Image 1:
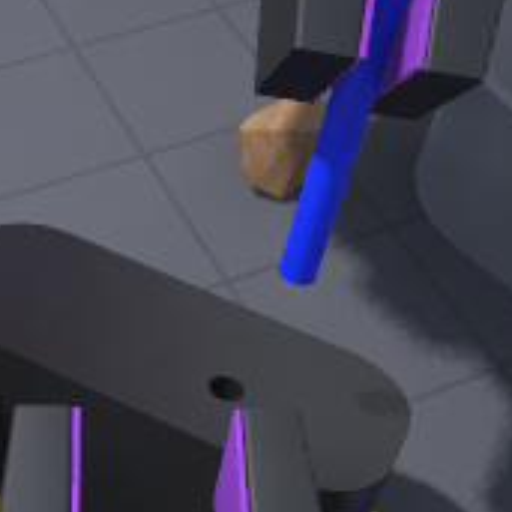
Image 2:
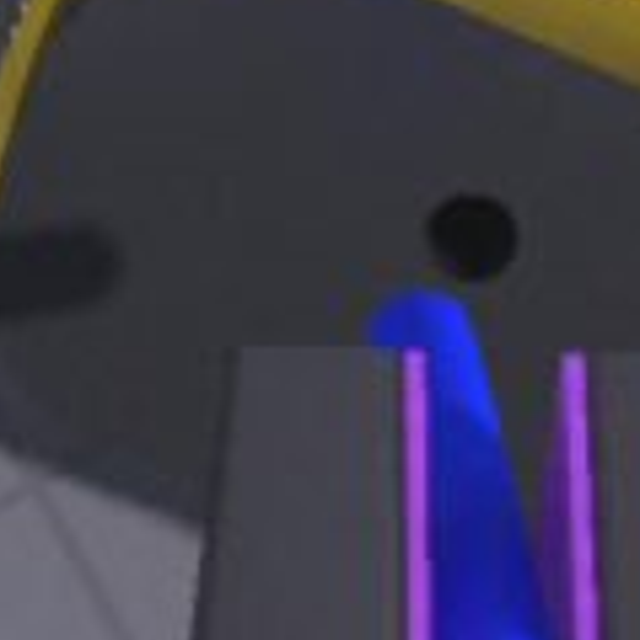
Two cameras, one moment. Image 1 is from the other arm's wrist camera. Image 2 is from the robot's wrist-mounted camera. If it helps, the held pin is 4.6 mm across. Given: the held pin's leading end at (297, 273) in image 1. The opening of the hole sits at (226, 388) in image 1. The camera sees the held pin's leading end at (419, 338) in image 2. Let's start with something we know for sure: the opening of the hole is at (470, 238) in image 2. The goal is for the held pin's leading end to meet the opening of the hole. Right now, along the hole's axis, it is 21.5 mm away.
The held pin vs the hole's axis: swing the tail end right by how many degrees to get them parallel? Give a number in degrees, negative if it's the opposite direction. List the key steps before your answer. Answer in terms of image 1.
Tip at (297, 273)
30 mm back along its center line: (368, 45)
If it were straight, that would be at (376, 44)
The difference has a component of 7.2 px left
At about 9.83 px/mm, that's 7.2 / 9.83 = 0.7 mm
Its tail end leans asin(0.7 / 30) = 1° that way, so its tip points right
Answer: 1
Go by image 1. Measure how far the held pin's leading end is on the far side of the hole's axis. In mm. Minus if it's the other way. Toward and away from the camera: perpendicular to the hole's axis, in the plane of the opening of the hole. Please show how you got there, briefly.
Image 1: tip at (297, 273), hole at (226, 388)
Image 2: tip at (419, 338), hole at (470, 238)
Let g be the gap along the axis, d the offset away from image 1's camera, and s the offset to the right in image 1
s ≈ 3.9 mm
In image 1 it looks 15.8 mm out along the axis: 0.76 g + 0.65 d - 0.01 s = 15.8
In image 2 it looks 4.0 mm out along the axis: 0.29 g + 0.86 d - 0.42 s = 4.0
Solving: g = 21.4 mm, d = -0.7 mm
Answer: -0.7
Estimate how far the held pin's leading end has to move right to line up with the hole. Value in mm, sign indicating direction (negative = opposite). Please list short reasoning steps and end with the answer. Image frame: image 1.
Tip at (297, 273), hole at (226, 388)
Gap along the axis ≈ 21.5 mm
Pushed straight in, it lands at (253, 401)
Its miss has a component of 29.5 px right
Scale that way ≈ 7.61 px/mm
Offset = 29.5 / 7.61 = 3.9 mm
Answer: -3.9
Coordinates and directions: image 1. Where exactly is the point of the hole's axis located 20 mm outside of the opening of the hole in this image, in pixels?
(264, 270)
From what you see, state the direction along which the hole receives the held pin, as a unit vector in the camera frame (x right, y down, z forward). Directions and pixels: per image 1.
[-0.14, 0.75, 0.65]
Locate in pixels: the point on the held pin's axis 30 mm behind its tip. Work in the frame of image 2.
(475, 588)
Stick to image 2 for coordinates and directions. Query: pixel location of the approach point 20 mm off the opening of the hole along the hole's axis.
(494, 364)
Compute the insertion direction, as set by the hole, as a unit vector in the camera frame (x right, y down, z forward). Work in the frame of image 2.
[0.01, -0.27, 0.96]
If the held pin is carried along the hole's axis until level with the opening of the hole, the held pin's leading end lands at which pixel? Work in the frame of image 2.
(402, 205)
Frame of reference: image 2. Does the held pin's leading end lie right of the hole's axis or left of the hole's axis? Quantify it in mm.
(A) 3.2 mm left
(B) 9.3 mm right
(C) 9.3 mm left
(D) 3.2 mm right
A
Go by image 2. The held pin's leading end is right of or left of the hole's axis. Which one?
left
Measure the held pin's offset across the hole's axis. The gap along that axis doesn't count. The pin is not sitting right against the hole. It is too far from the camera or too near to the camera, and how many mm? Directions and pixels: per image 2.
Too near to the camera, by 2.3 mm.
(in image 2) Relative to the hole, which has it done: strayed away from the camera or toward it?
toward
